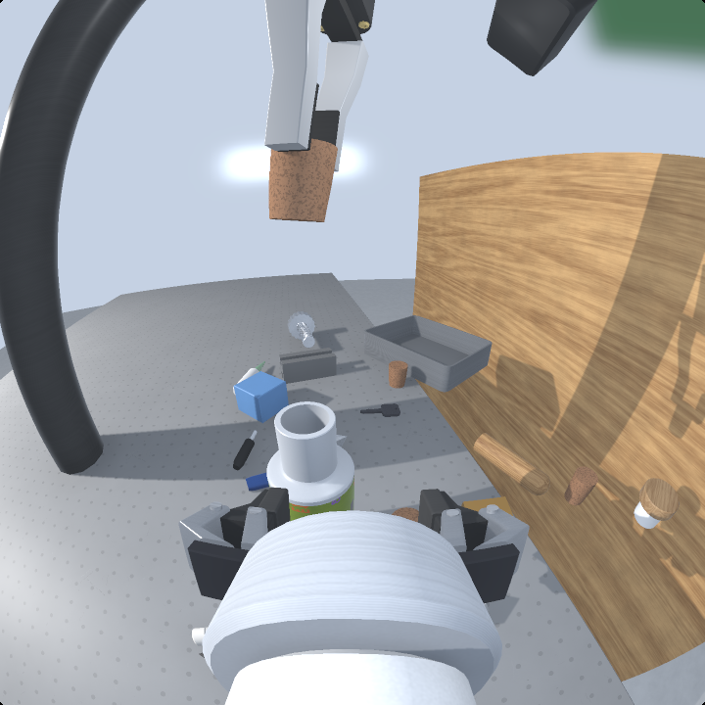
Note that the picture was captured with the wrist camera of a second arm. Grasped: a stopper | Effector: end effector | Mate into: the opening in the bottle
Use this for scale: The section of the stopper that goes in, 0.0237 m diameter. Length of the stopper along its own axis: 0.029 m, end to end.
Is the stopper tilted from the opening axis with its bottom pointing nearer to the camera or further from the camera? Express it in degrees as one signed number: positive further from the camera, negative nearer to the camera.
-2
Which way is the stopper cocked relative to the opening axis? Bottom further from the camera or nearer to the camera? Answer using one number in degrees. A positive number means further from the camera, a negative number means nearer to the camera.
-2
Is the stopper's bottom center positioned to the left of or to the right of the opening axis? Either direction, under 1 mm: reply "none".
right
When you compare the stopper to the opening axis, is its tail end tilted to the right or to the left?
right
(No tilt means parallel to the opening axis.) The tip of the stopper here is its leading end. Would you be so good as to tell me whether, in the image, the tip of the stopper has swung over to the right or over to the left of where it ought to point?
It has swung 6° over to the left.
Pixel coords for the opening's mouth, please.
(304, 418)
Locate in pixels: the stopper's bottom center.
(296, 220)
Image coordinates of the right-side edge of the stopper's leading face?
(324, 222)
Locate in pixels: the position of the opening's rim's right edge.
(329, 416)
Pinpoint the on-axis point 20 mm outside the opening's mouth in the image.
(301, 383)
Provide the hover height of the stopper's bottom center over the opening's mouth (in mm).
91 mm
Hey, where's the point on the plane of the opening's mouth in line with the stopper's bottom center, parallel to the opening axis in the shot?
(308, 418)
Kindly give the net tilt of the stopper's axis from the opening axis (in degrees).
6°
